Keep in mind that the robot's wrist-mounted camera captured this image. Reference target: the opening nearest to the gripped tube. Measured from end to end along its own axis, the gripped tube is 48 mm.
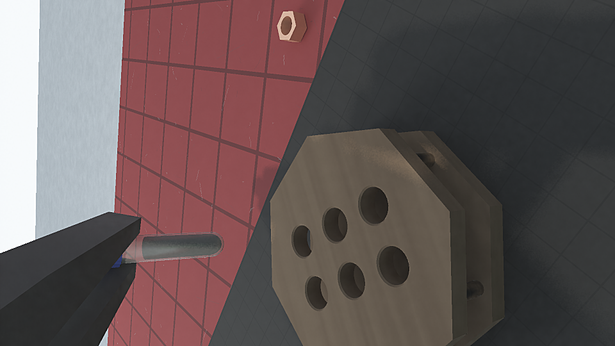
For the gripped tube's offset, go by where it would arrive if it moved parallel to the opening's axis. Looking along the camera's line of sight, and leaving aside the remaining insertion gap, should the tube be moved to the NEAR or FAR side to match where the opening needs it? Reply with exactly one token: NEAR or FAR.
NEAR
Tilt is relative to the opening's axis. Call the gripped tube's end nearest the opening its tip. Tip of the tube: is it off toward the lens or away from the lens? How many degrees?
Toward the lens, 4°
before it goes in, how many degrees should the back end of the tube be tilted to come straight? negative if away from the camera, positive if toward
+4°
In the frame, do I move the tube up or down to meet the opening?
down
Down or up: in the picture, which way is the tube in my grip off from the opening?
up
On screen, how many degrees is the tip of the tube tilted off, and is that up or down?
4°, down
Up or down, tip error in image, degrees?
Down 4°
